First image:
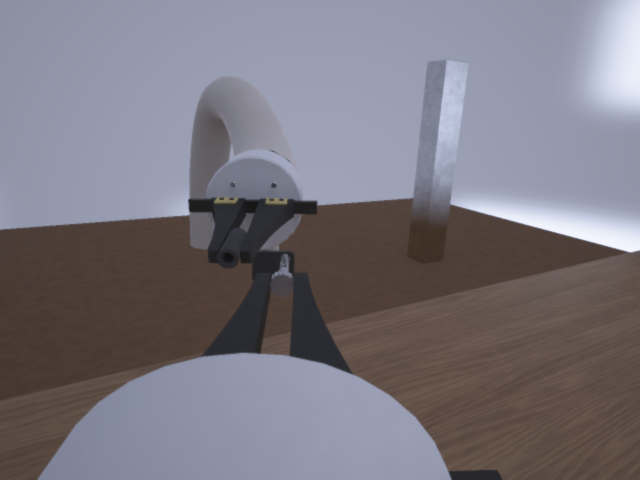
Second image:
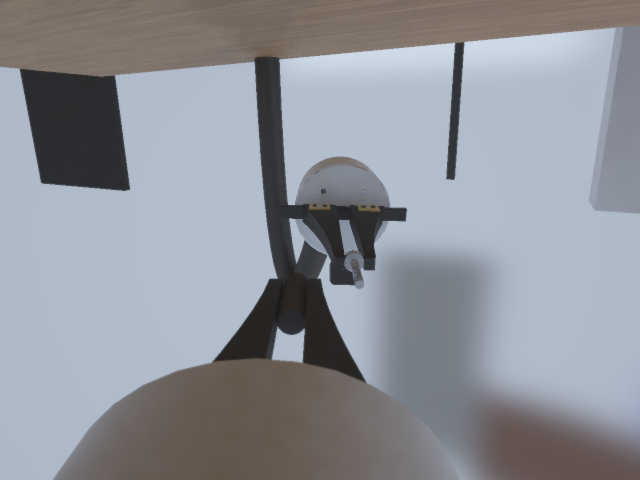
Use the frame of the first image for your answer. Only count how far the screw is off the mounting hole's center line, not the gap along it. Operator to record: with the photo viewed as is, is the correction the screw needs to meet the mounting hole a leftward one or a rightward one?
Leftward
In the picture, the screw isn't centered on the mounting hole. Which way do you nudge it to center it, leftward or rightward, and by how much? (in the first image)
Leftward, 31 mm
